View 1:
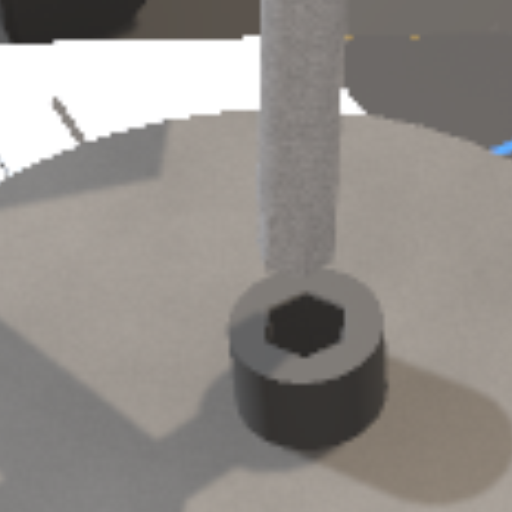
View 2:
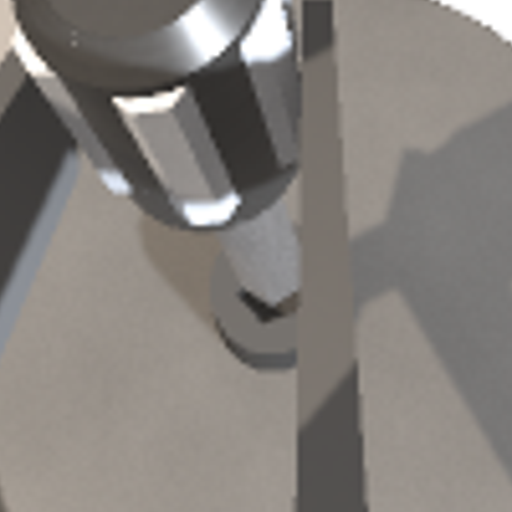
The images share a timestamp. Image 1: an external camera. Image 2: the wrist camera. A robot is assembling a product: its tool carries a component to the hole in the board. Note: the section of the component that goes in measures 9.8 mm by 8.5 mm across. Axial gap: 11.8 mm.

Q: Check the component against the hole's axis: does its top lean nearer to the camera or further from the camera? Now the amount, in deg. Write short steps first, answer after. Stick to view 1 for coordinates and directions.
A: If it were straight, the component would be seen about 43° from end-on
It's seen about 45° from end-on
Its top leans 45 - 43 = 2° further from the camera, so its tip points nearer to the camera
Answer: 2 degrees further
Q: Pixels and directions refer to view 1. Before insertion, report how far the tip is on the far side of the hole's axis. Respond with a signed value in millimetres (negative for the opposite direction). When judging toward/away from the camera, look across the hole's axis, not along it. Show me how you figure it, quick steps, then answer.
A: View 1: tip at (295, 254), hole at (305, 324)
View 2: tip at (272, 270), hole at (271, 284)
Let g be the gap along the axis, d the offset away from view 1's camera, and s the offset to the right in view 1
s ≈ -0.6 mm
In view 1 it looks 8.5 mm out along the axis: 0.67 g + 0.74 d = 8.5
In view 2 it looks 1.8 mm out along the axis: 0.23 g - 0.94 d + 0.26 s = 1.8
Solving: g = 11.8 mm, d = 0.8 mm
Answer: 0.8
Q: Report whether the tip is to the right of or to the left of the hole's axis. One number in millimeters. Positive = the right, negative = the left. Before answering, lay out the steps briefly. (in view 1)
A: Tip at (295, 254), hole at (305, 324)
Gap along the axis ≈ 11.8 mm
Pushed straight in, it lands at (300, 319)
Its miss has a component of 4.8 px to the left
Scale that way ≈ 8.09 px/mm
Offset = 4.8 / 8.09 = 0.6 mm
Answer: -0.6
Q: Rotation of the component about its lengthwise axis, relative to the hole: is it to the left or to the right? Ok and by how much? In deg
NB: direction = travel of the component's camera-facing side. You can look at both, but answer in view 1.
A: 14 degrees right
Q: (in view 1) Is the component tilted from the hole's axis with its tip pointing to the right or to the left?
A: Left
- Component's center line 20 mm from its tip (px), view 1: (299, 134)
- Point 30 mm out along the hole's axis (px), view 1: (292, 154)
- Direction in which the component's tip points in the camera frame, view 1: [-0.10, 0.74, 0.67]
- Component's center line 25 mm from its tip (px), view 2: (252, 223)
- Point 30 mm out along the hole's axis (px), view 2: (266, 227)
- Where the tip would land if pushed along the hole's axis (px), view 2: (274, 291)
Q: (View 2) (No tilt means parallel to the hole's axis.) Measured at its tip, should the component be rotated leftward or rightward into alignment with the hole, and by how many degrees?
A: Leftward, 5°
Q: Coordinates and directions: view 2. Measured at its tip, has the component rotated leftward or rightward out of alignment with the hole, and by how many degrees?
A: Rightward, 5°
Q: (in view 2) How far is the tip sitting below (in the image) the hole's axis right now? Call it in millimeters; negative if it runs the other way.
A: 1.0
